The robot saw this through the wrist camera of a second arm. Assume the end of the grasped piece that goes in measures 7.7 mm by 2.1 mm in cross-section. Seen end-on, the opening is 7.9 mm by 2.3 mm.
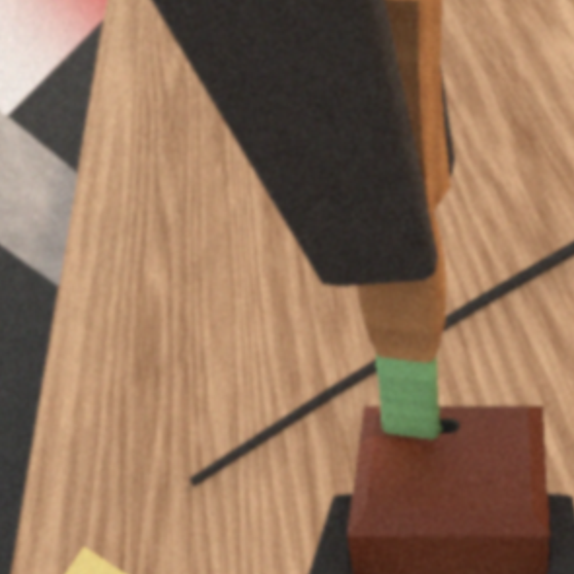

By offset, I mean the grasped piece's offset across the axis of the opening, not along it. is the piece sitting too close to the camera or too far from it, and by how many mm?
too close to the camera, 1.8 mm
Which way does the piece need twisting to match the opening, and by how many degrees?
Counterclockwise, 14°
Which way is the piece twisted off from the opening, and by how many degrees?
Clockwise, 14°
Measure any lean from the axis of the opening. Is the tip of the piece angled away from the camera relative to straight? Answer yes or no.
no
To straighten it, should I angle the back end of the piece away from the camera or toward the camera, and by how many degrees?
Toward the camera, 10 degrees
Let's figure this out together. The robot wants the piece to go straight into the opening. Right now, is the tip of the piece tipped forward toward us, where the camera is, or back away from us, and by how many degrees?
Forward toward us, 10 degrees.
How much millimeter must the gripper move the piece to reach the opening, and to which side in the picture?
2.1 mm to the right
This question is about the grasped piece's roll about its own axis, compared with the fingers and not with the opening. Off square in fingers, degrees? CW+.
+8°
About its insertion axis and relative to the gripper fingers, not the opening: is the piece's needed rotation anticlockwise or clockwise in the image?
anticlockwise
